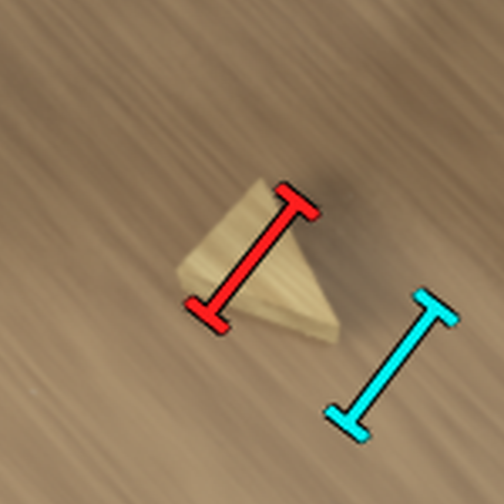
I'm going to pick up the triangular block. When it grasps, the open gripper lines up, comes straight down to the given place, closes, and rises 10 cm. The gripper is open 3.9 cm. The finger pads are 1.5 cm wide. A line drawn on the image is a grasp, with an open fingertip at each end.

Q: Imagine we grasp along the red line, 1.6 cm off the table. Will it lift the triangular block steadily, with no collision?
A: Yes.
